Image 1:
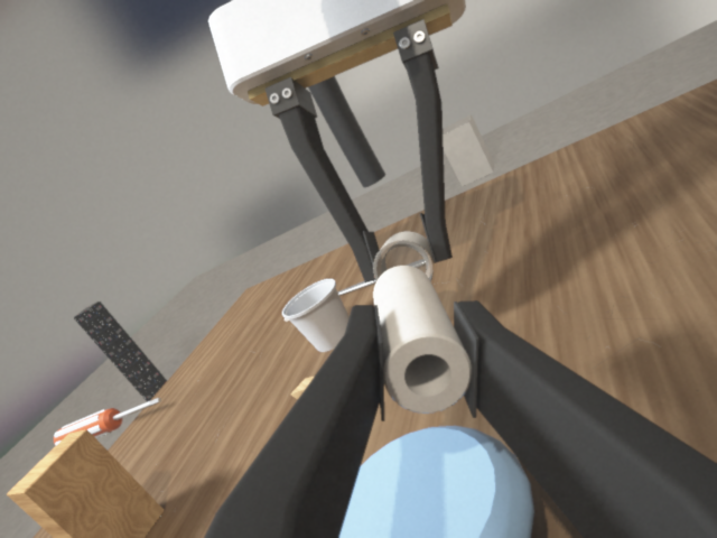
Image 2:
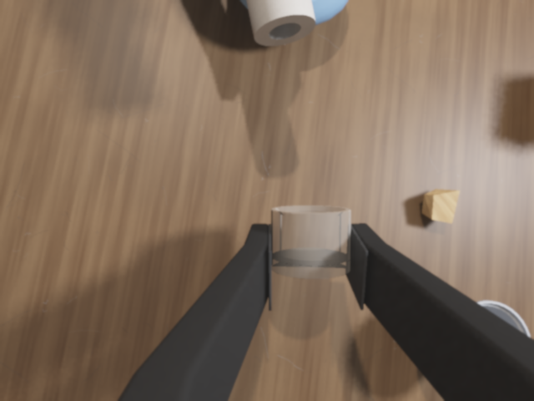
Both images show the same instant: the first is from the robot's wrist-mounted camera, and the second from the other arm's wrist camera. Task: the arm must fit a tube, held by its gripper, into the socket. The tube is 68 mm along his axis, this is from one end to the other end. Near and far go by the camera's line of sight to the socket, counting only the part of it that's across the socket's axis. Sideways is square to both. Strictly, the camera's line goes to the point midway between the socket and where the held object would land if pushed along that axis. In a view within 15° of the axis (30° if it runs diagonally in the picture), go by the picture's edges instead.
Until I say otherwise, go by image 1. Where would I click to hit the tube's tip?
(403, 294)
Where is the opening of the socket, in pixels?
(403, 269)
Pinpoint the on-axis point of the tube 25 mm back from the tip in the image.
(410, 317)
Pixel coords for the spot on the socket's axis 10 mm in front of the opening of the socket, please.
(400, 274)
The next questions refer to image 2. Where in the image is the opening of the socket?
(310, 208)
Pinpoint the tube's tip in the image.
(284, 31)
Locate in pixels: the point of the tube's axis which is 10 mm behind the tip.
(279, 5)
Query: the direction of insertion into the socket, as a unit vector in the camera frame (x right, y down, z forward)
[0.00, 1.00, 0.08]
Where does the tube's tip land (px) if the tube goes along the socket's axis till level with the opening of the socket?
(285, 210)
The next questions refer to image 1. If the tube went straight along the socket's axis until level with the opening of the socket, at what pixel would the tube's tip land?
(418, 254)
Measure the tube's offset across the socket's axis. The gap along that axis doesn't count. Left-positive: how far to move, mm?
5 mm
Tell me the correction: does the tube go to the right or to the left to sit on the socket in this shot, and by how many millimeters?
To the left, 5 millimeters
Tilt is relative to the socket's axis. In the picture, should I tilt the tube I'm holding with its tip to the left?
No
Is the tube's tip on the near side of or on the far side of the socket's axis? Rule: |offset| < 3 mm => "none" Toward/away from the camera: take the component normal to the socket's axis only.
near side
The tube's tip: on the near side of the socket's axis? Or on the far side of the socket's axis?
near side
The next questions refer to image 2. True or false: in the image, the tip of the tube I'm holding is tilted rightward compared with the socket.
True
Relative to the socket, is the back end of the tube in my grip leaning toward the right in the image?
No
